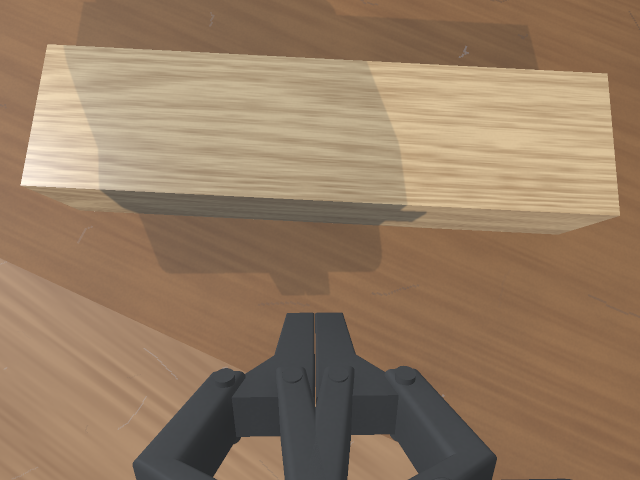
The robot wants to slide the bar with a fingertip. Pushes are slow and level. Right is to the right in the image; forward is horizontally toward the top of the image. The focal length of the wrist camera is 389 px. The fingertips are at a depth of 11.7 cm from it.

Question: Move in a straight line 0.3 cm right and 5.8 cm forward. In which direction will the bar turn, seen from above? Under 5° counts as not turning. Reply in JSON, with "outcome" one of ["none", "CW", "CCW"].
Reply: {"outcome": "none"}
